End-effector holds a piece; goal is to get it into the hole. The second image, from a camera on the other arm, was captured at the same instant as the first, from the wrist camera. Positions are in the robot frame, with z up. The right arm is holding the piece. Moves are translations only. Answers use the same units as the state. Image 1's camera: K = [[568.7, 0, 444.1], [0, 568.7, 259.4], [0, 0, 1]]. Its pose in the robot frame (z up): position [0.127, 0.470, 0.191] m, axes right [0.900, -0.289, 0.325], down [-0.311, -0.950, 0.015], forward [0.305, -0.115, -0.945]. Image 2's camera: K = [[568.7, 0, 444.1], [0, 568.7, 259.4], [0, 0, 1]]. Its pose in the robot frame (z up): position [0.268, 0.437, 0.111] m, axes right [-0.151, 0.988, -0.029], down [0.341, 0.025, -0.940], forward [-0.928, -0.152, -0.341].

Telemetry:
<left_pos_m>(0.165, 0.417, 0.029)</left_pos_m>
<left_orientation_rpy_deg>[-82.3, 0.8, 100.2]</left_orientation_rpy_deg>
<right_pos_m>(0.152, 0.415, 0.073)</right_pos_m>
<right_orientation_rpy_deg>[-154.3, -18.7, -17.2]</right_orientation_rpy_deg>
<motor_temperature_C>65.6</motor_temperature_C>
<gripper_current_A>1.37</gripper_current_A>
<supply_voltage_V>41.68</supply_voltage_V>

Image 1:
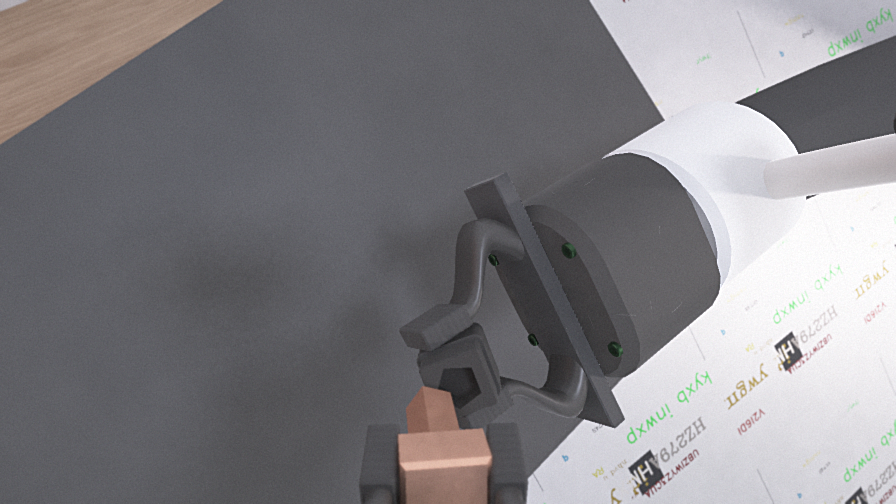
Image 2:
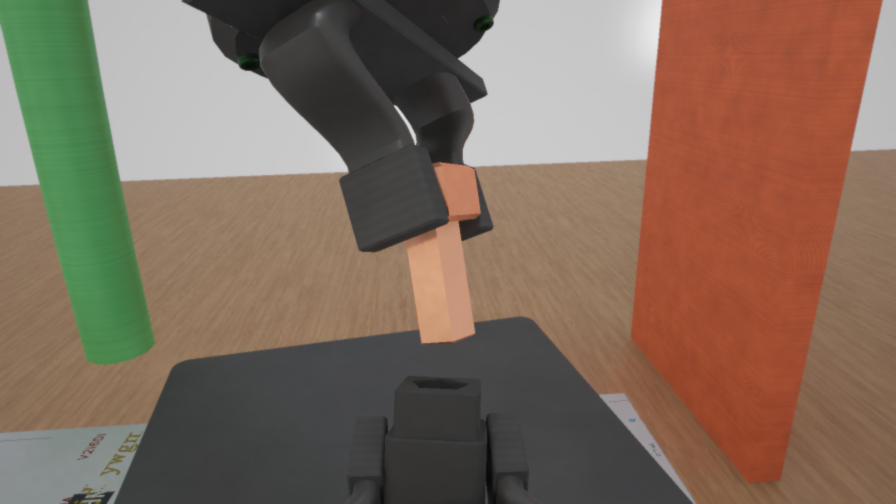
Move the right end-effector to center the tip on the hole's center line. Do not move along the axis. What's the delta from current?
(0.007, 0.000, 0.003)
